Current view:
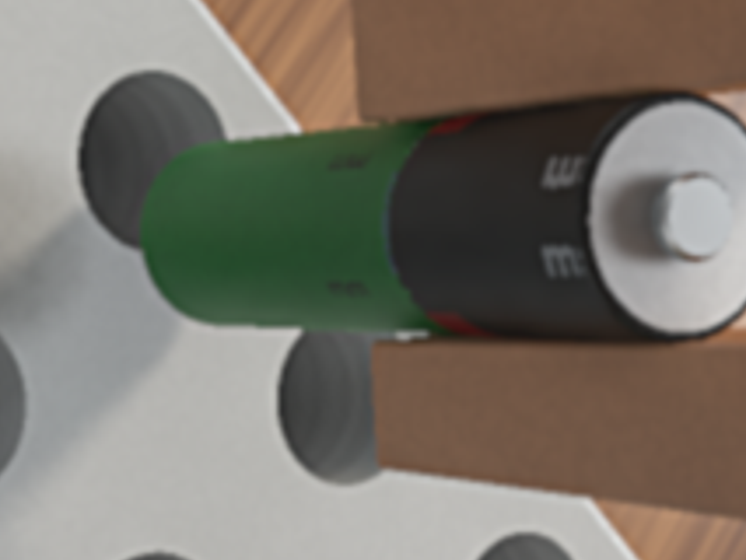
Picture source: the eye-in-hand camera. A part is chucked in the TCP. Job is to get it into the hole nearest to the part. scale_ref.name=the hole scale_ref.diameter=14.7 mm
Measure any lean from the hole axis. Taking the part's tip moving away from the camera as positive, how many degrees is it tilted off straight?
5°
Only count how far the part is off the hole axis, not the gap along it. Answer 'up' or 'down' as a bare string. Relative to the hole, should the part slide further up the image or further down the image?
up
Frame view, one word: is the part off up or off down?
down
